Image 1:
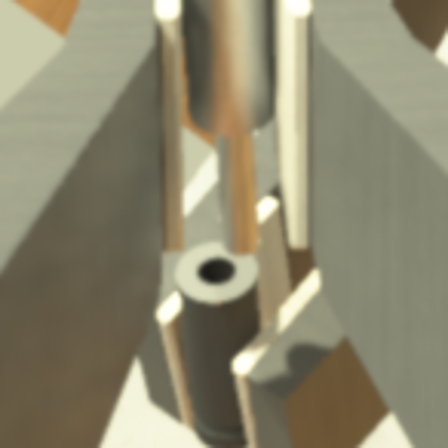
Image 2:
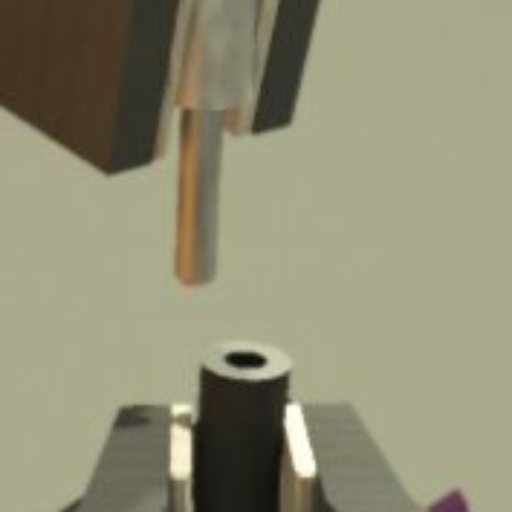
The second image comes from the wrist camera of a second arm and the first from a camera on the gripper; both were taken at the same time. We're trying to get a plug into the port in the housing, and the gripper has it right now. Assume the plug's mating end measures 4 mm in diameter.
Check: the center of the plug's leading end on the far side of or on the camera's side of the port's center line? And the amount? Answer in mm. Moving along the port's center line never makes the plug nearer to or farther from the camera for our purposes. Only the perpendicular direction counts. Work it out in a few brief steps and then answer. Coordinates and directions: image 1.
Image 1: leading end at (241, 246), port at (216, 271)
Image 2: leading end at (195, 281), port at (245, 360)
Let g be the gap along the axis, d the offset away from image 1's camera, and s the offset to the right in image 1
s ≈ 2.8 mm
In image 1 it looks 2.1 mm out along the axis: 0.73 g + 0.69 d - 0.01 s = 2.1
In image 2 it looks 7.3 mm out along the axis: 0.91 g - 0.27 d - 0.3 s = 7.3
Solving: g = 7.5 mm, d = -4.9 mm
=> 4.9 mm to the camera's side
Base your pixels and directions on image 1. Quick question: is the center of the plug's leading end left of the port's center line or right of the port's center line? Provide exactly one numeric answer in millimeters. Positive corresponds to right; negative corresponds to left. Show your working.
Leading end at (241, 246), port at (216, 271)
Gap along the axis ≈ 7.5 mm
Pushed straight in, it lands at (245, 301)
Its miss has a component of 26.4 px right
Scale that way ≈ 9.29 px/mm
Offset = 26.4 / 9.29 = 2.8 mm
=> +2.8
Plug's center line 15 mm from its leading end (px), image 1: (234, 131)
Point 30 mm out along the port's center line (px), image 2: (268, 55)
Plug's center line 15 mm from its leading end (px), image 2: (201, 129)
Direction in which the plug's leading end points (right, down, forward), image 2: [-0.04, 0.92, 0.39]
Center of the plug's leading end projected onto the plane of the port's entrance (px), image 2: (191, 351)
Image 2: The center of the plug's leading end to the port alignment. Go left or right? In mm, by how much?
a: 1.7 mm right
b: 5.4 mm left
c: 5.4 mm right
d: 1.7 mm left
c
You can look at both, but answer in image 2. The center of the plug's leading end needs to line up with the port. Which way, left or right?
Right
